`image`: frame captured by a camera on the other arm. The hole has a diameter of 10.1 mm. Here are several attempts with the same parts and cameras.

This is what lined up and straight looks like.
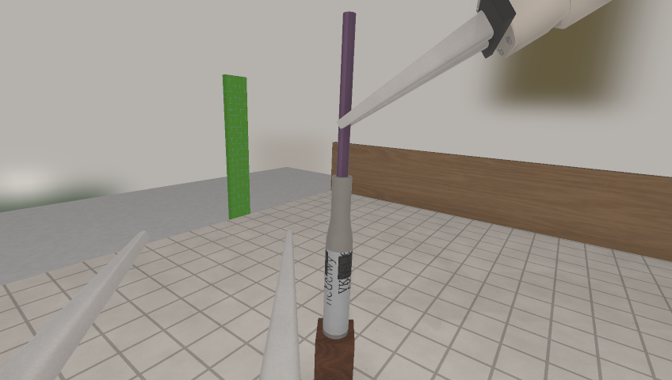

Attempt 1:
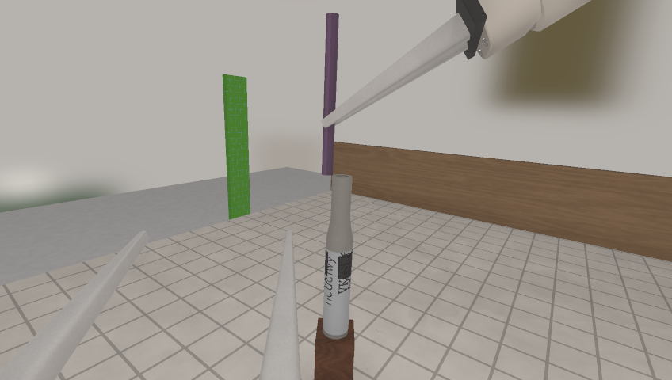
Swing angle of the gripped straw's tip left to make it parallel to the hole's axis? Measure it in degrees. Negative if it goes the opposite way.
0.0

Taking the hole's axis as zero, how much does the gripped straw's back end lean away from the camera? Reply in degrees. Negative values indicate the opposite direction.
0.0

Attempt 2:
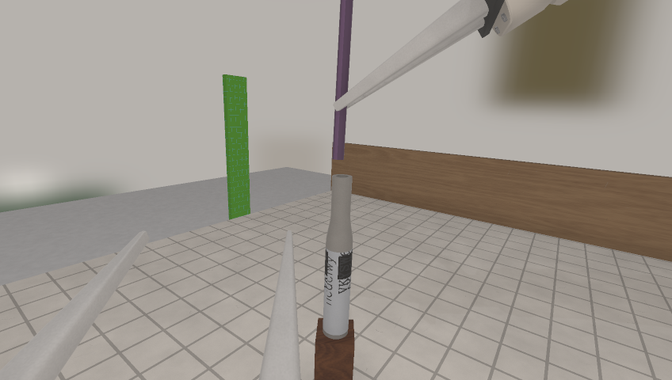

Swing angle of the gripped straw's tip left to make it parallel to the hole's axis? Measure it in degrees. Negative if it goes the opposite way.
-0.8

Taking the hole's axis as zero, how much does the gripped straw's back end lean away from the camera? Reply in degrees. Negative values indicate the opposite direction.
2.6

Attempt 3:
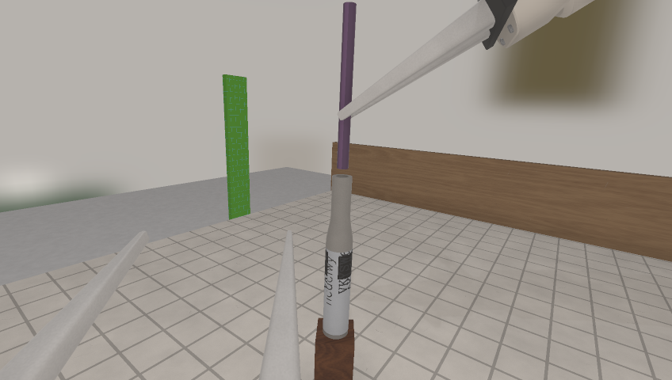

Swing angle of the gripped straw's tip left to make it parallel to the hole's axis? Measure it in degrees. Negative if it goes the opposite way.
0.0

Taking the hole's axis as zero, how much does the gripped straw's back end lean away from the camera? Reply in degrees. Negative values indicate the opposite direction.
0.0

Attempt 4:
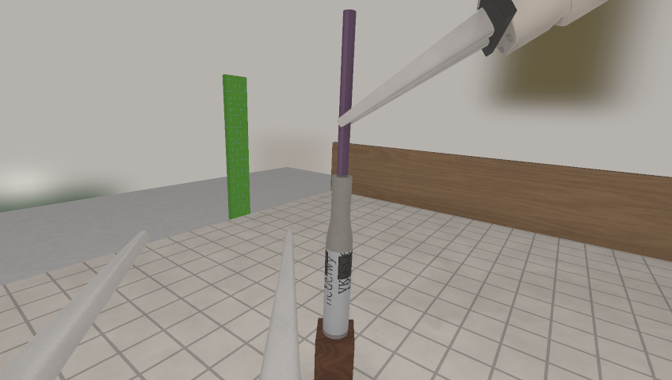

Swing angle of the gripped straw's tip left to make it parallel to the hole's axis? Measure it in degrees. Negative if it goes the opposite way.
0.0

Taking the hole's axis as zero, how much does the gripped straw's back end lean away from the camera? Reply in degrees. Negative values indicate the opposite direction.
0.0

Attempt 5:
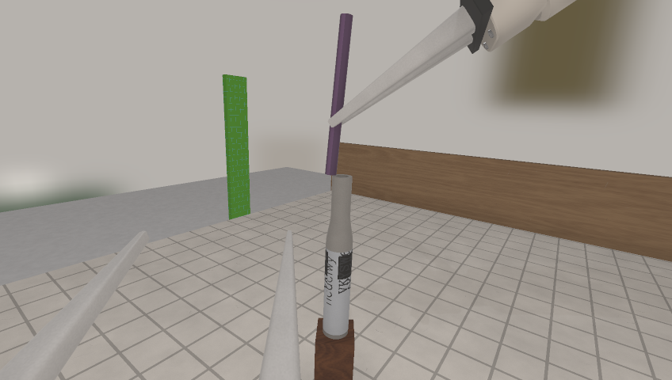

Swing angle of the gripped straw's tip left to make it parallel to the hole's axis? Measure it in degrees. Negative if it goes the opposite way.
-3.6

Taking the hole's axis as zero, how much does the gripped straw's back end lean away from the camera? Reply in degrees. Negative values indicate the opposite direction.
0.3

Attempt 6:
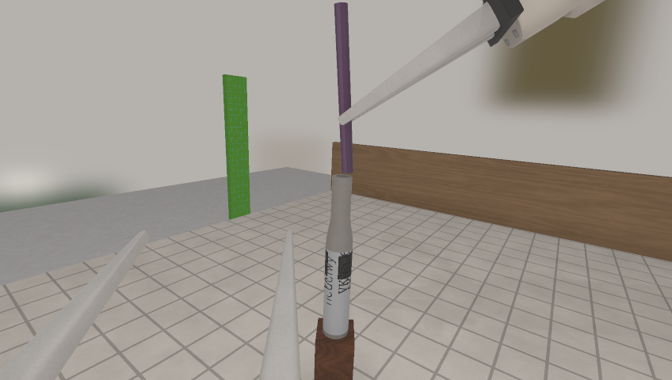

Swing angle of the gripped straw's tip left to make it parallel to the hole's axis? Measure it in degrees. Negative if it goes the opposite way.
4.9

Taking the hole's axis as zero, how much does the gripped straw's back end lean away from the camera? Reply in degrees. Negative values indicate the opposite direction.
-4.5

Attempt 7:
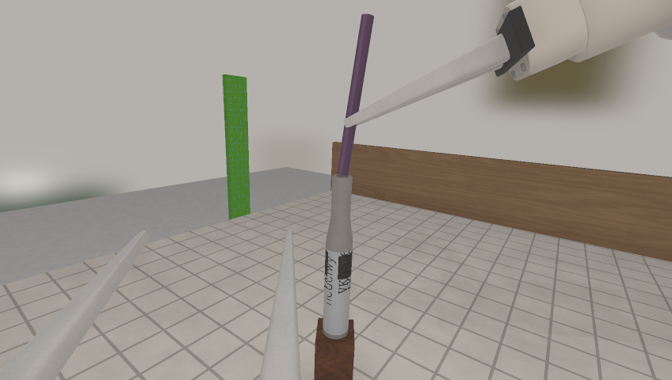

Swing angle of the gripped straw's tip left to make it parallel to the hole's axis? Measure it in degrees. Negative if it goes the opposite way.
-6.5

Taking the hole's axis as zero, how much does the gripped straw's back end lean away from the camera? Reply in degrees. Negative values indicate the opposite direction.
2.7
